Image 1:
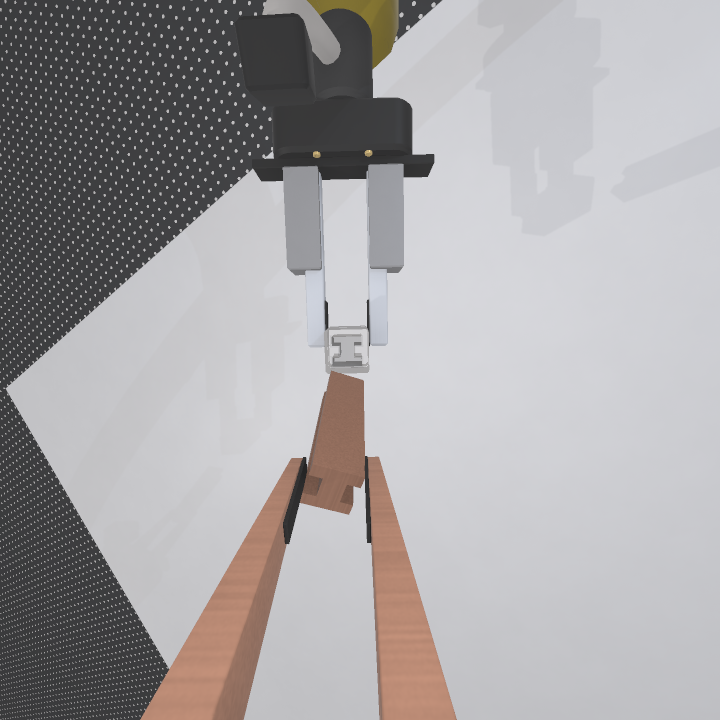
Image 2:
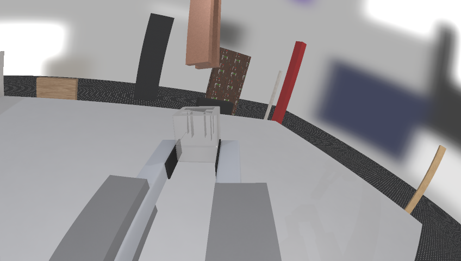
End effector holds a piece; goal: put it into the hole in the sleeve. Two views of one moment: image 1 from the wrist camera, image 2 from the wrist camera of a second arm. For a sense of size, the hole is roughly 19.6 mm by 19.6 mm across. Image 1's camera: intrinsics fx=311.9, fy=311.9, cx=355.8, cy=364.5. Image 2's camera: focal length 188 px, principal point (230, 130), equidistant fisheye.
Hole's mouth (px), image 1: (346, 351)
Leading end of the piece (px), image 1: (342, 389)
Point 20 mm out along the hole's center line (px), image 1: (345, 357)
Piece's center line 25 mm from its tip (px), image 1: (340, 413)
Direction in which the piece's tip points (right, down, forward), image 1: [0.01, -0.41, 0.91]
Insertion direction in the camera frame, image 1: [0.01, -0.20, 0.98]
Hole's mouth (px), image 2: (197, 110)
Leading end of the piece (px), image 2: (202, 65)
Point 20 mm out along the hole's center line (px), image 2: (196, 81)
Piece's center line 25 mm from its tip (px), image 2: (204, 35)
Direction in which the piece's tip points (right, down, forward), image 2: [-0.01, 0.99, 0.10]
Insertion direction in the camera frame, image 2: [0.01, 0.95, 0.32]
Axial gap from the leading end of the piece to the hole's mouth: 31.0 mm
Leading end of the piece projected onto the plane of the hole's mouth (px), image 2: (204, 105)
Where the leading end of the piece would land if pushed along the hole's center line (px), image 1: (344, 376)
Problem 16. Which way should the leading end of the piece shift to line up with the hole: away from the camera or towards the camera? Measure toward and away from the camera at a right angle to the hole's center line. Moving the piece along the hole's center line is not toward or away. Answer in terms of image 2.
Towards
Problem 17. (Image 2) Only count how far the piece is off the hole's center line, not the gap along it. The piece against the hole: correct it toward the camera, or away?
toward the camera
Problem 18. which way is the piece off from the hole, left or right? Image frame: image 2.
right
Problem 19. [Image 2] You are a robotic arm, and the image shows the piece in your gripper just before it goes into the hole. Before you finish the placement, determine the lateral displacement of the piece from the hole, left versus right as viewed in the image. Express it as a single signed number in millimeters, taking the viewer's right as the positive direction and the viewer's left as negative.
+4.8 mm
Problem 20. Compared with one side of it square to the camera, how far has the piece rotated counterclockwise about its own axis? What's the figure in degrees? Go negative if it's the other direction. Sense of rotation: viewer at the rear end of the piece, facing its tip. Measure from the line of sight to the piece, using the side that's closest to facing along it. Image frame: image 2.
-29
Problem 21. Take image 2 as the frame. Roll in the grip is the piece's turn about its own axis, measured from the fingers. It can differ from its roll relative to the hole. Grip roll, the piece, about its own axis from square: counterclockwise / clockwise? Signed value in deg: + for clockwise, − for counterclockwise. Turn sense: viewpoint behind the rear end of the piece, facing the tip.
+19
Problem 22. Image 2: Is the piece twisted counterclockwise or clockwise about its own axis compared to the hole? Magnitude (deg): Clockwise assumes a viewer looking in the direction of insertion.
19° clockwise
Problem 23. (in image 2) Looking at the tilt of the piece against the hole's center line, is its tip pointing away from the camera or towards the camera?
Towards
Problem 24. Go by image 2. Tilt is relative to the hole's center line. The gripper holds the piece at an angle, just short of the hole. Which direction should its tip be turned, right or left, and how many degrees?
Right, 3 degrees
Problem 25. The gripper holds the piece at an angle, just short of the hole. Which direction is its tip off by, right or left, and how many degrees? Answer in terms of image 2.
Left, 3 degrees
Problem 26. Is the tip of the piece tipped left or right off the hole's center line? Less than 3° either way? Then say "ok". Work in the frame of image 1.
ok
